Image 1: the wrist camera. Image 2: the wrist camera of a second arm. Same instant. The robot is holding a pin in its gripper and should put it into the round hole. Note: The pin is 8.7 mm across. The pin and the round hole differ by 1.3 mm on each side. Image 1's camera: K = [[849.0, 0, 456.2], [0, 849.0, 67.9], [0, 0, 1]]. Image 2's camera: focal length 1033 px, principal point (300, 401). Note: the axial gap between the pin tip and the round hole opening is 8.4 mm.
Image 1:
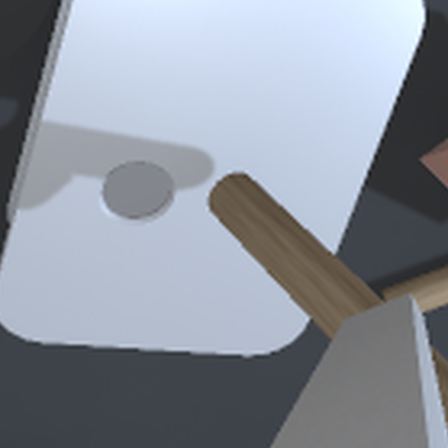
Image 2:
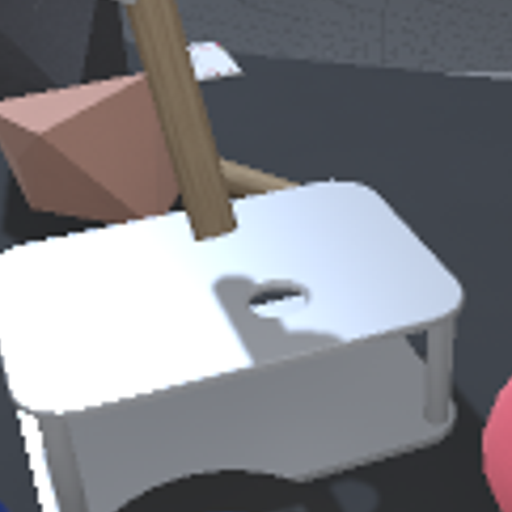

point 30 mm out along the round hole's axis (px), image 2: (267, 148)
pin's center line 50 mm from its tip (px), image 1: (407, 370)
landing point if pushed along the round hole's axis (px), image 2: (219, 270)
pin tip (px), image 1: (232, 195)
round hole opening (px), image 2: (277, 297)
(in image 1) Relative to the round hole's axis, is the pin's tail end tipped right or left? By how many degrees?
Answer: right, 19°
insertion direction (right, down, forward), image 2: [0.04, 0.77, 0.63]
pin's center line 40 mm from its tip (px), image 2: (153, 14)
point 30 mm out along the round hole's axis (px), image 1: (143, 302)
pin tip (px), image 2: (215, 232)
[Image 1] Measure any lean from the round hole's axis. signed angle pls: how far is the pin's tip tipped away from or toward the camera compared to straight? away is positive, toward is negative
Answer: -2°
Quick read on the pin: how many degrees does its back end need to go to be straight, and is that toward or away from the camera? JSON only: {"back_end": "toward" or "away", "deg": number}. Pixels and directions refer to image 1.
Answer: {"back_end": "toward", "deg": 2}
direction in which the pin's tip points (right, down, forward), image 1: [-0.64, -0.36, 0.68]
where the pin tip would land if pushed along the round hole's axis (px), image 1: (226, 170)
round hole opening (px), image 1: (137, 193)
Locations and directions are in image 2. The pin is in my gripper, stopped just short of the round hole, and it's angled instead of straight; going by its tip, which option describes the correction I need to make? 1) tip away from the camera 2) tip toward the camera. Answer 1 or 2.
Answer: 1
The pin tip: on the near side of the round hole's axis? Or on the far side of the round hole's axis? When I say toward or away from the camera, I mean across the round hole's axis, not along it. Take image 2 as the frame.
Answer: far side
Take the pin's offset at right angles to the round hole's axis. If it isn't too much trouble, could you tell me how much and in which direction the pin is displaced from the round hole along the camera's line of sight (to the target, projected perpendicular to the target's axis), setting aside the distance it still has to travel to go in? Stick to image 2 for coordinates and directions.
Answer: 11 mm away from the camera
